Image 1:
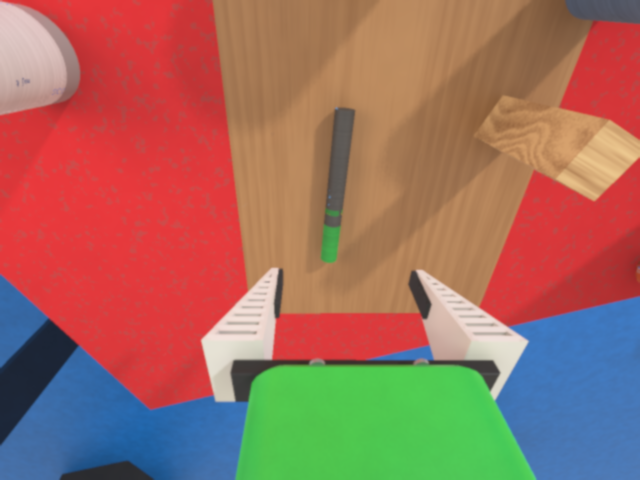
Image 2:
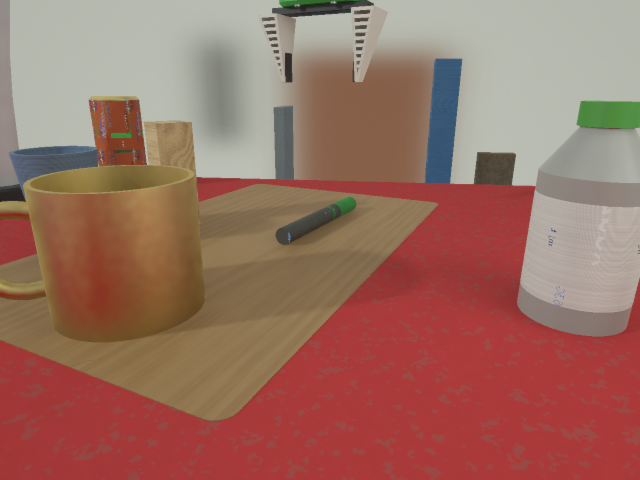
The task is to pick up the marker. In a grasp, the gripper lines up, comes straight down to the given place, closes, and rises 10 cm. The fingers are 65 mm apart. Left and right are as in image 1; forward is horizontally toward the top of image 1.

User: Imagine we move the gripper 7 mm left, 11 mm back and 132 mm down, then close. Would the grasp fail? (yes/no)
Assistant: no

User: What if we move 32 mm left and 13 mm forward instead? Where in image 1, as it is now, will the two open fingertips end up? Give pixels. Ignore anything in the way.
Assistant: [216, 255] and [349, 257]

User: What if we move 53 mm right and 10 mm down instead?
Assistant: [382, 262] and [499, 264]

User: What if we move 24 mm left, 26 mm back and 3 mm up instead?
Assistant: [242, 318] and [361, 318]

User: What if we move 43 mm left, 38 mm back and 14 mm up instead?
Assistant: [205, 350] and [327, 350]
